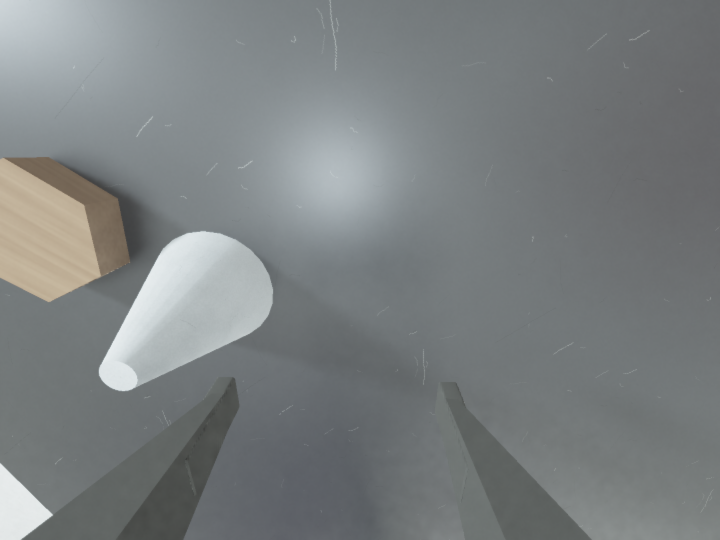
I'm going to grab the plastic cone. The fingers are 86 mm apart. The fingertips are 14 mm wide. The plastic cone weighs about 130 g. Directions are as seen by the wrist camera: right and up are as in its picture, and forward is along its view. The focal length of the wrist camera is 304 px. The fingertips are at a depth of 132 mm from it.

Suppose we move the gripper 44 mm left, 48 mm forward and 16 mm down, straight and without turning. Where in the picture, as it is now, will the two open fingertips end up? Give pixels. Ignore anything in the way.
(196, 387) and (341, 390)

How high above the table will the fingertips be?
31 mm

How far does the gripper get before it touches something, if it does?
All the way
